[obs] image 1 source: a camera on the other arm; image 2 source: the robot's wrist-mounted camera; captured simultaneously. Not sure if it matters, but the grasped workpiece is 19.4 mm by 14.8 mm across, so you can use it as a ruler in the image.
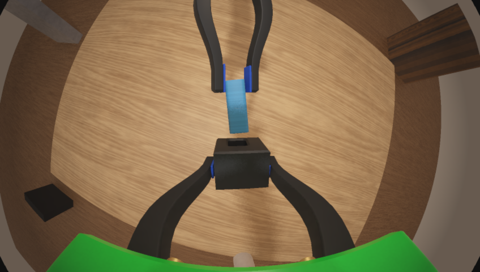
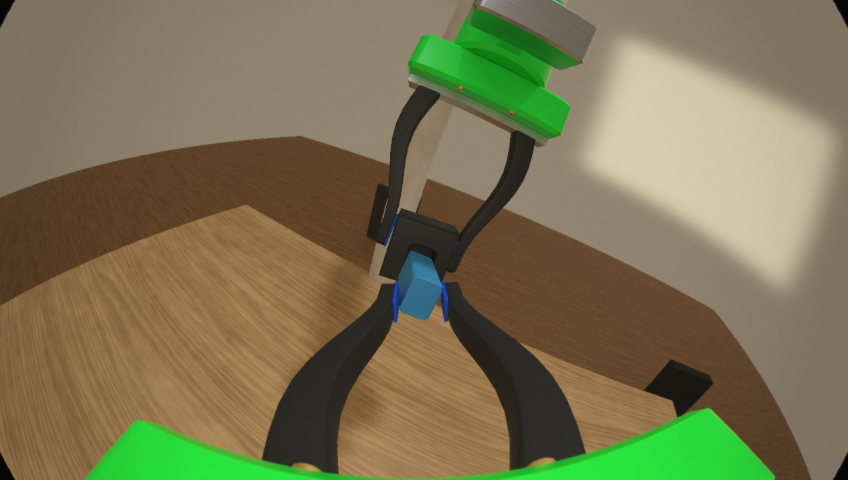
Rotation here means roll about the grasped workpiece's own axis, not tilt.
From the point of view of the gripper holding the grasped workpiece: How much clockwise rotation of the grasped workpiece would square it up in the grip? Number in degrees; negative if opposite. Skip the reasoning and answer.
-26
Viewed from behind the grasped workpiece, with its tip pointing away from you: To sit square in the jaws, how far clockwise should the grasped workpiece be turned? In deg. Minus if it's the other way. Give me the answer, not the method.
-26
